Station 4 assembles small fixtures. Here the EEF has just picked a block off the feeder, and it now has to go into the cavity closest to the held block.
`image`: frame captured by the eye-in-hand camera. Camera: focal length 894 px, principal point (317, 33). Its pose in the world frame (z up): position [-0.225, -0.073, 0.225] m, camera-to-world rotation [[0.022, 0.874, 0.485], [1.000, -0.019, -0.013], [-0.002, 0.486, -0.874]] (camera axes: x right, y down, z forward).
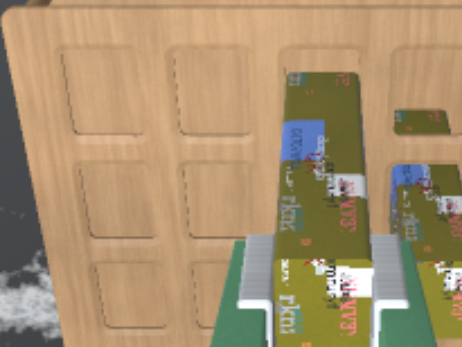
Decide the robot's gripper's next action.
It's lined up and straight, so guide it straight in.

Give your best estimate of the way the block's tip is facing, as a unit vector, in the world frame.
[0.00, 0.00, -1.00]

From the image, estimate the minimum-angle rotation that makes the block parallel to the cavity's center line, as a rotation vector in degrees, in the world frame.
[0, 0, 0]

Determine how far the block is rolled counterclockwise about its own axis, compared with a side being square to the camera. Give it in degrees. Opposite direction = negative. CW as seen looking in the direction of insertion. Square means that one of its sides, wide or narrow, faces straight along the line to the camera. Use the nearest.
0
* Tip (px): (322, 116)
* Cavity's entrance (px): (322, 95)
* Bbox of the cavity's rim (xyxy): [285, 50, 360, 137]
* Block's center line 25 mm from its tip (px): (322, 178)
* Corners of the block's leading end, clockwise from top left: (285, 72), (359, 72), (357, 158), (287, 157)
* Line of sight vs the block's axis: 34 degrees
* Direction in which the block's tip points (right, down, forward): [0.00, -0.48, 0.88]
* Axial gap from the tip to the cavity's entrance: 9.8 mm
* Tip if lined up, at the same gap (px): (322, 117)
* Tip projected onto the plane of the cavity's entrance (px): (322, 94)
